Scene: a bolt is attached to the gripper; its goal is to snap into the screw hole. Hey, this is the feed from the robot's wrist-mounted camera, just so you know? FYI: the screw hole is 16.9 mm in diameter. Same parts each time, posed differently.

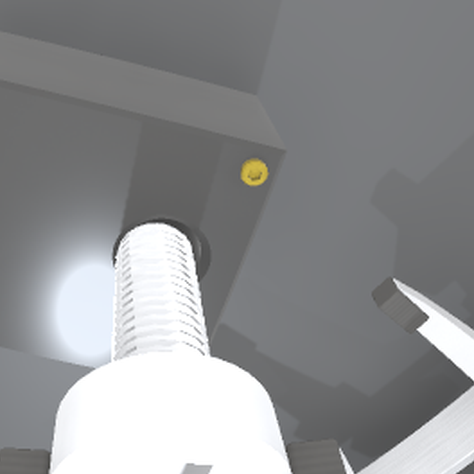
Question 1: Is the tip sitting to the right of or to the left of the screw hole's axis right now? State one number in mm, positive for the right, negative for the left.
-1.5

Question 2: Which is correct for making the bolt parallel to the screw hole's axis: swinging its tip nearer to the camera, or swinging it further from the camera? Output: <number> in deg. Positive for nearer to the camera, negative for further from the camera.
2
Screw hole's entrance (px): (161, 257)
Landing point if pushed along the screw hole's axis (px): (154, 253)
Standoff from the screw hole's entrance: 0.5 mm

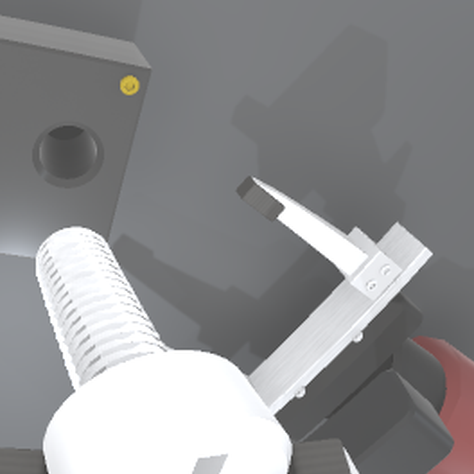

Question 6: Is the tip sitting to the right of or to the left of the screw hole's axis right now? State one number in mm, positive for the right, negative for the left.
-1.6

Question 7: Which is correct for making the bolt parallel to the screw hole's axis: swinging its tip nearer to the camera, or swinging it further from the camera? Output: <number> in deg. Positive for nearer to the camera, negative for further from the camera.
1
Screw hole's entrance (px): (68, 155)
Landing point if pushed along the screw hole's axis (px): (62, 158)
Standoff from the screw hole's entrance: 52.6 mm
